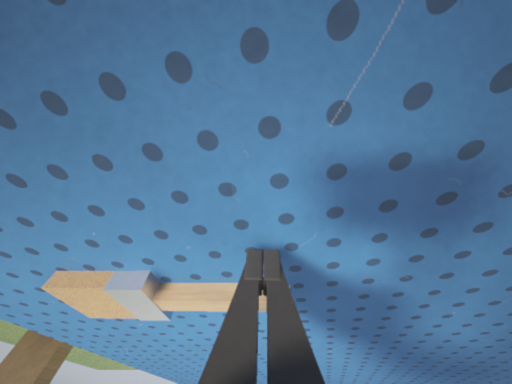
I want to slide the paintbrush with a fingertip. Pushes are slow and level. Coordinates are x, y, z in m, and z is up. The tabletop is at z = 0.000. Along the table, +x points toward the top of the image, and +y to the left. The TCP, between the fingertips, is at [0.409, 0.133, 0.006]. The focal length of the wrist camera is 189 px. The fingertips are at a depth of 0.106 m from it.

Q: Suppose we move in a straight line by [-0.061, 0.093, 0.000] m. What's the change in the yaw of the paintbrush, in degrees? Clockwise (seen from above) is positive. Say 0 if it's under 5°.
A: 0
